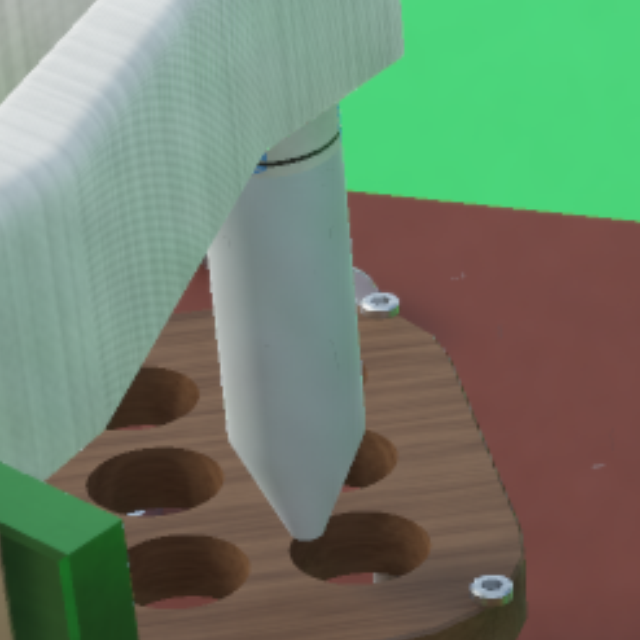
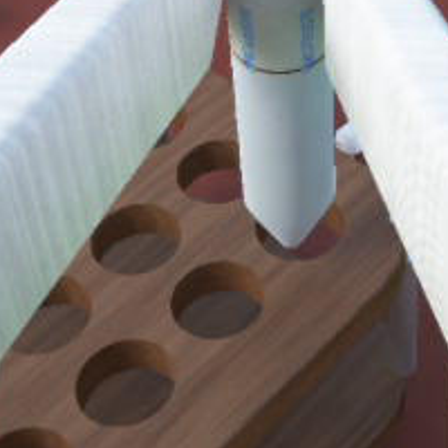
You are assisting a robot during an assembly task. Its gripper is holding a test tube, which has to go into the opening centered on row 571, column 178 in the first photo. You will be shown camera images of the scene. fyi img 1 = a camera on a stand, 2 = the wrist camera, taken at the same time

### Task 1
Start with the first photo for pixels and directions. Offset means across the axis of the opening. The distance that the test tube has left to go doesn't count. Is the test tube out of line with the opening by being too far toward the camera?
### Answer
Yes
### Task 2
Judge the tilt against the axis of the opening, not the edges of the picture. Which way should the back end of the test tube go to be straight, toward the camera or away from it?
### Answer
Away from the camera, by 4°.
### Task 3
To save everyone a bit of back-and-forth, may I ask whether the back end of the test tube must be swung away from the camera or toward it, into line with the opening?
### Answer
Away
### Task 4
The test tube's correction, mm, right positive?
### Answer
-12.7 mm
